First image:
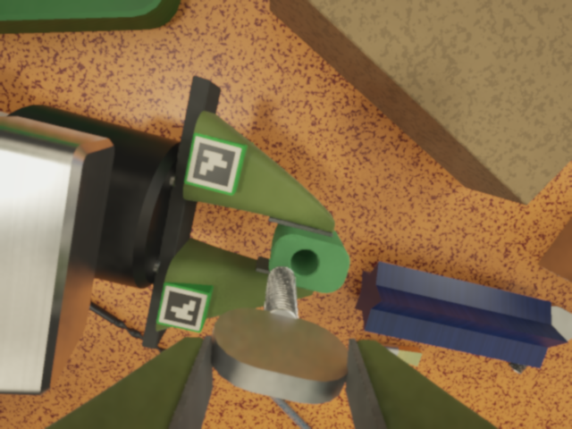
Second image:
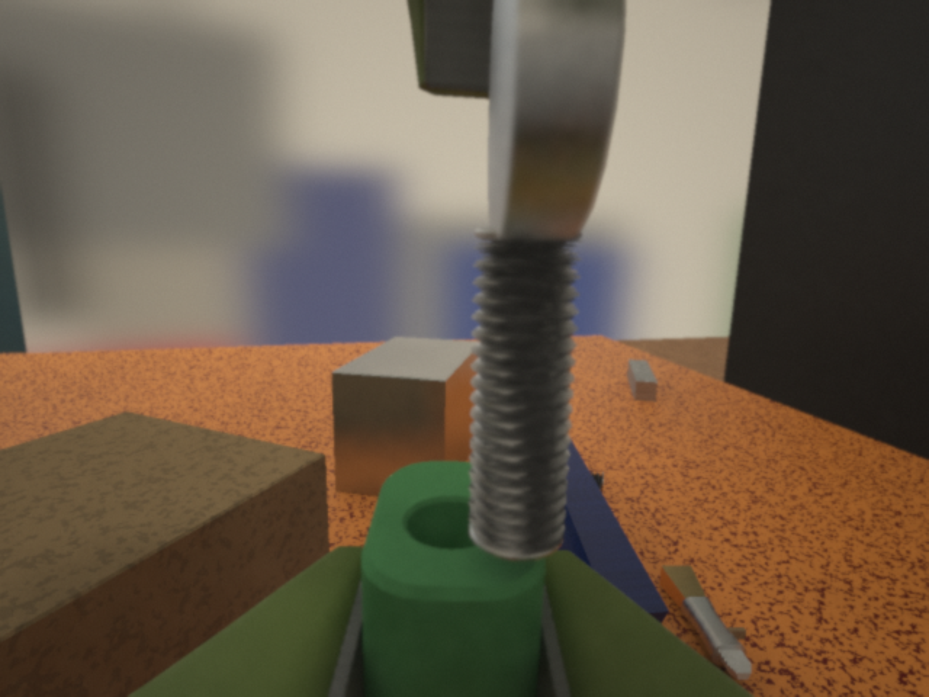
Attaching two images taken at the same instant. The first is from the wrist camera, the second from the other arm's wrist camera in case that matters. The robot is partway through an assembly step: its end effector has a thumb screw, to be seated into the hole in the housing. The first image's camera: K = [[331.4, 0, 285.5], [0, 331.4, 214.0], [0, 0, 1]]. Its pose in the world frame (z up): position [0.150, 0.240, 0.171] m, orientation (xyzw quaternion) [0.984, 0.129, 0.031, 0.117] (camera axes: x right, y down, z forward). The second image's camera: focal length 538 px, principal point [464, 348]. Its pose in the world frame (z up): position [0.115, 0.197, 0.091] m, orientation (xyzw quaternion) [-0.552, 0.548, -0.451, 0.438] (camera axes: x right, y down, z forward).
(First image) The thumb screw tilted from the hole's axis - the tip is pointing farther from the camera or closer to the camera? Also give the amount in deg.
1° farther
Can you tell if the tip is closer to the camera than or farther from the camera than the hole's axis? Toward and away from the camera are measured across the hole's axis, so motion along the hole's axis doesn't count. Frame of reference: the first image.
farther
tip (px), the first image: [281, 278]
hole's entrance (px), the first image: [304, 263]
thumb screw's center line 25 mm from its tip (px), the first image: [280, 314]
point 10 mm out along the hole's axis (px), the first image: [306, 274]
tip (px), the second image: [516, 534]
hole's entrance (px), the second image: [451, 520]
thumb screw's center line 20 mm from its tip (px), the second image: [523, 346]
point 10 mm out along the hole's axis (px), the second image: [453, 440]
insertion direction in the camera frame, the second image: [-0.03, 0.97, 0.23]
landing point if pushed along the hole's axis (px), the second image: [514, 557]
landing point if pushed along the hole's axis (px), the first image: [281, 275]
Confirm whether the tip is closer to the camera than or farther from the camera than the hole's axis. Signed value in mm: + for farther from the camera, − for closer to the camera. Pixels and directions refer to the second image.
-6.4
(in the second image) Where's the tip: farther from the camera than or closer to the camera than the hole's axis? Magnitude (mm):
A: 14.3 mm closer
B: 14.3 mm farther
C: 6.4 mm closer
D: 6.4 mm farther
C
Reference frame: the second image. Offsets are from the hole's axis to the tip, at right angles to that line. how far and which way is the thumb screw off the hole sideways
7.1 mm right
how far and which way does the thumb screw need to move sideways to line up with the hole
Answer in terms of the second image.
7.1 mm left
